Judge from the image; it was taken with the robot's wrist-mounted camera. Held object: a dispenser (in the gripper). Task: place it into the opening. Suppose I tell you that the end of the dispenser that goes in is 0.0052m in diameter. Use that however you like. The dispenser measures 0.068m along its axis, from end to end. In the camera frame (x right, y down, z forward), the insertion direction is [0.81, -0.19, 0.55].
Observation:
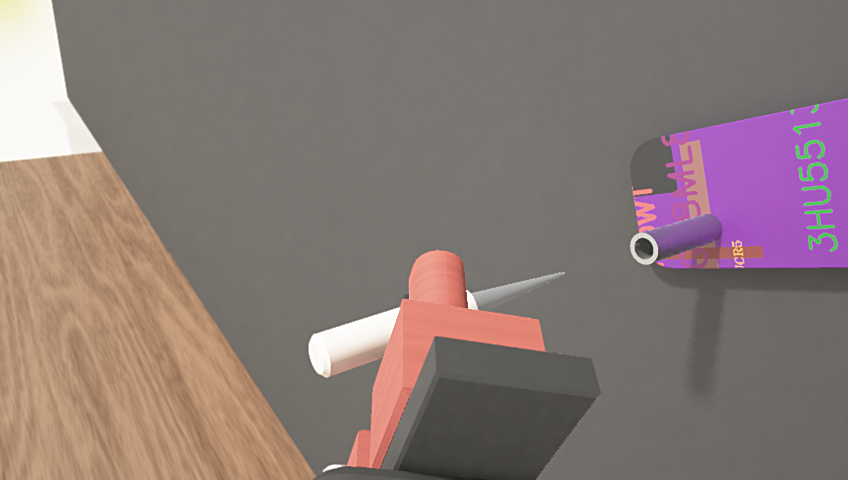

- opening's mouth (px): [643, 248]
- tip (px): [563, 273]
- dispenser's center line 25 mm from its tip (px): [486, 299]
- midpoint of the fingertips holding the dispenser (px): [420, 314]
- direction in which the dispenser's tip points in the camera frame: [0.83, -0.21, 0.52]
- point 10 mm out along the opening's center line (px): [620, 255]
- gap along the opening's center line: 32.4 mm
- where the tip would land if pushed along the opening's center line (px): [643, 248]

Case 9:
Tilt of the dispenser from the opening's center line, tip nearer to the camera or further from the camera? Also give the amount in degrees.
2° nearer

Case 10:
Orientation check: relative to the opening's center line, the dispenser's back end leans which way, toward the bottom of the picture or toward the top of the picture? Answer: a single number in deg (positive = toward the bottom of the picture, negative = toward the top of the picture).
1

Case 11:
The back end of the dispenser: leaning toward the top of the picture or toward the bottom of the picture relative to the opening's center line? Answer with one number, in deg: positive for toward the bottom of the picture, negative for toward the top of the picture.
1
